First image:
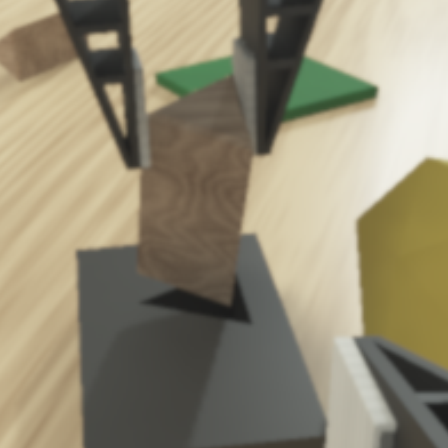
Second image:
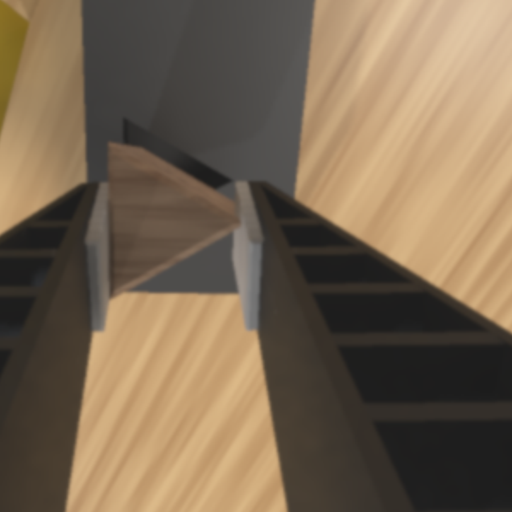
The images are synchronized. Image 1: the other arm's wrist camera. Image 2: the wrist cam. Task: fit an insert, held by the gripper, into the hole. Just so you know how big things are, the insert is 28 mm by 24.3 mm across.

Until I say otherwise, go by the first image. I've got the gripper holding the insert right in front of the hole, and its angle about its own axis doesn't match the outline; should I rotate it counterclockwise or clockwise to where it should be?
Rotate it 2° clockwise.

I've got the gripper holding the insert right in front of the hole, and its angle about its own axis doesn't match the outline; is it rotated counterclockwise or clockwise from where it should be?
It's rotated 2° counterclockwise from where it should be.

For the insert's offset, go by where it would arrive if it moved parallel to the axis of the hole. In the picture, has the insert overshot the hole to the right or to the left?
It has overshot to the left.

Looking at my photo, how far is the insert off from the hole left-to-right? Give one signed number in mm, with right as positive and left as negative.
-3.8 mm

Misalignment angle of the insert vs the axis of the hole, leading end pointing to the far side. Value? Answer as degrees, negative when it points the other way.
20

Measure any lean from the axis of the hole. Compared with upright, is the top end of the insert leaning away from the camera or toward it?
toward

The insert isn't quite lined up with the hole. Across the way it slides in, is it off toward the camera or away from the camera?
away
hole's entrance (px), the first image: [207, 296]
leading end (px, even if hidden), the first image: [193, 271]
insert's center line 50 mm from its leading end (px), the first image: [207, 137]
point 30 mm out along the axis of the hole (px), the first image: [204, 199]
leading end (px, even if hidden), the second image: [172, 201]
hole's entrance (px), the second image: [160, 179]
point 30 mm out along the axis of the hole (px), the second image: [158, 229]
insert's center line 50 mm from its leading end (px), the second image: [157, 218]
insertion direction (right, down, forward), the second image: [-0.01, -0.38, 0.92]
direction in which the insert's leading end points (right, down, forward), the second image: [0.04, -0.03, 1.00]
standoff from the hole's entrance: 6.3 mm
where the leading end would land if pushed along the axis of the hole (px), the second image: [172, 191]
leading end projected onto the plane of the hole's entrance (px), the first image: [194, 290]
